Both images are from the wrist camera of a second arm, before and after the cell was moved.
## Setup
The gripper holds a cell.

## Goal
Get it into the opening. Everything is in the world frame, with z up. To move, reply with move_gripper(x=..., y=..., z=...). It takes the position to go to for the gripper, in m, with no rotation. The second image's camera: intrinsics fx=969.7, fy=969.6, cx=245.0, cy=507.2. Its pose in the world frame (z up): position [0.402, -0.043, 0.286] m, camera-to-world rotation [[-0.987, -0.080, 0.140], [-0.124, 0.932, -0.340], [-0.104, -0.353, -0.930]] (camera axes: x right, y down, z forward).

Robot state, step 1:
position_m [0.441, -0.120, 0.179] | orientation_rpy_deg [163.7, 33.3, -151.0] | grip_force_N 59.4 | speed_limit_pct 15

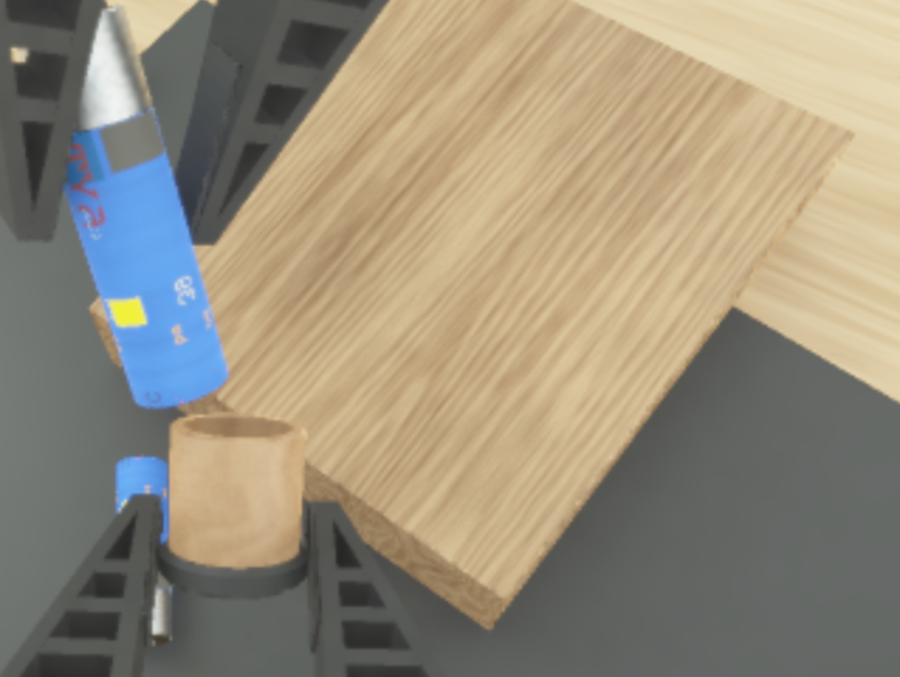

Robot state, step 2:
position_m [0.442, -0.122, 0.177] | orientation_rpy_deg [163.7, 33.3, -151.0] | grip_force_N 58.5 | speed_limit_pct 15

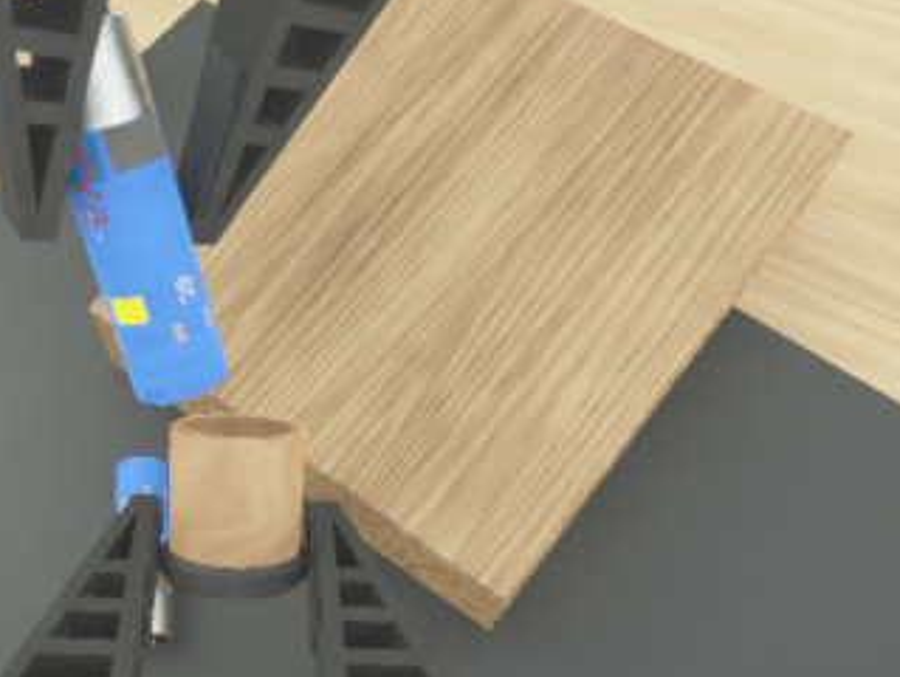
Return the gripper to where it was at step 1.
move_gripper(x=0.441, y=-0.120, z=0.179)
